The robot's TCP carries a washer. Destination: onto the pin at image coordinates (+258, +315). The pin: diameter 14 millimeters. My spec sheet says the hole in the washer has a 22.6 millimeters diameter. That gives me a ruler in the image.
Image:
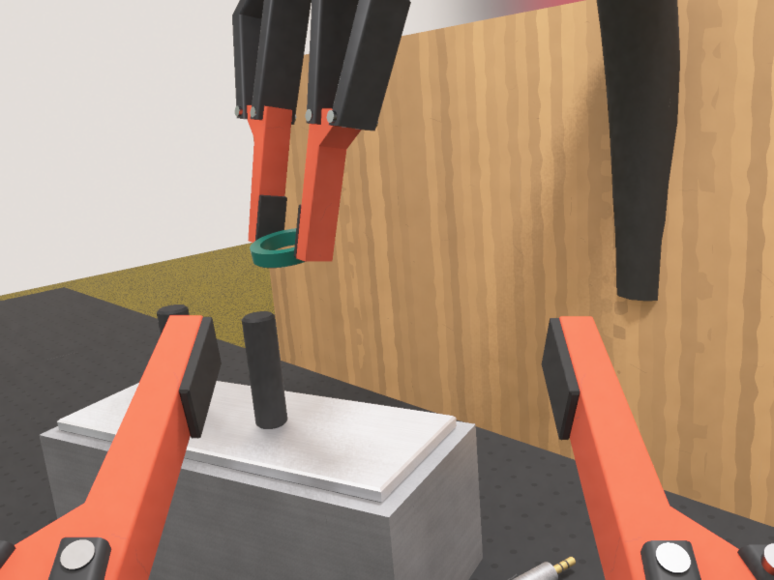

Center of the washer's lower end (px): (289, 254)
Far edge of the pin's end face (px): (257, 311)
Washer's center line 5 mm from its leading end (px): (286, 243)
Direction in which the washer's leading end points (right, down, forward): [0.16, 0.91, 0.39]
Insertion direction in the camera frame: [0.08, 0.97, 0.24]
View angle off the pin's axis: 75°
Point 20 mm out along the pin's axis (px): (252, 268)
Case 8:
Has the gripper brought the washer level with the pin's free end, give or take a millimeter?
No
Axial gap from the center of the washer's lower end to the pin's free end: 22.6 mm
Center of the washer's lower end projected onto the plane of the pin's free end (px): (295, 304)
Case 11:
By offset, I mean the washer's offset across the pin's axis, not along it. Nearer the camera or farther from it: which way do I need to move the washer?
Nearer the camera.
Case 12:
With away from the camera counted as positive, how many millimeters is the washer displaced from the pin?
9.6 mm
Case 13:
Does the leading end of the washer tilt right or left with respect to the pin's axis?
Right
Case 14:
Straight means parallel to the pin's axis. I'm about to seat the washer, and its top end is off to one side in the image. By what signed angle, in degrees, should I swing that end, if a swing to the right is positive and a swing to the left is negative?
6°
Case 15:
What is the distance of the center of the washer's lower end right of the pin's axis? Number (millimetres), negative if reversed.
16.2
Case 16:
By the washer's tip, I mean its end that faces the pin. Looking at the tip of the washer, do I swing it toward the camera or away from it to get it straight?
Toward
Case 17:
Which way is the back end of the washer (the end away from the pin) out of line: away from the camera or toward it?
Toward it
